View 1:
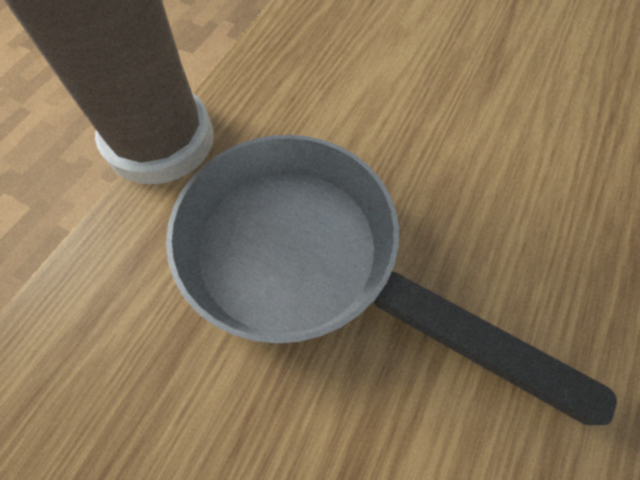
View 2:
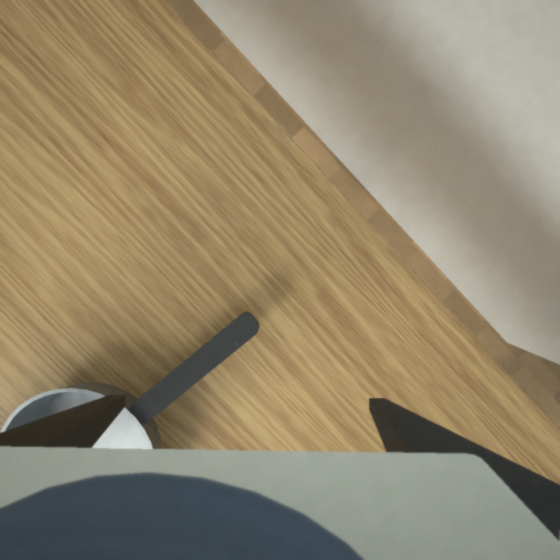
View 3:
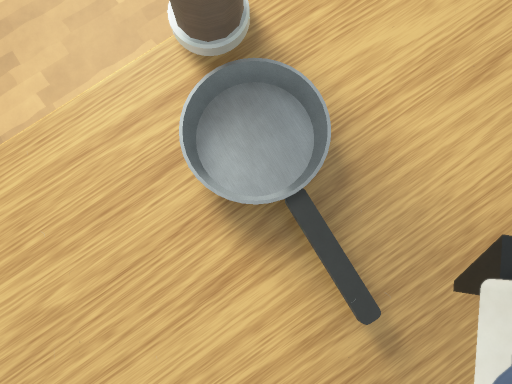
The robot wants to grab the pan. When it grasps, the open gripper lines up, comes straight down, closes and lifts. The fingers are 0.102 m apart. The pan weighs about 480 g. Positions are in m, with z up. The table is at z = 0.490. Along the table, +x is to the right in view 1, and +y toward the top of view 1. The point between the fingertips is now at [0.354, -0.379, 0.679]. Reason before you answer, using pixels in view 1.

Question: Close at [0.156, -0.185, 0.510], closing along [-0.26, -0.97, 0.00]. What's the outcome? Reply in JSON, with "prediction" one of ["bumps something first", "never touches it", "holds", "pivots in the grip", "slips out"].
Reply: Open fingertips: [257, 209] and [297, 104]
Their height above the table: 0.020 m
Way in: clear.
The fingers overlap it by 0.015 m from their tips.
Width at the pads: 0.010 m
Once gripped, the pads press on it about 25° from head-on.
Weight: about 480 g
Center of mass: [300, 249], 0.081 m horizontally from the middle of where it's gripped
That's more twist than the pads can resist.
Answer: {"prediction": "pivots in the grip"}
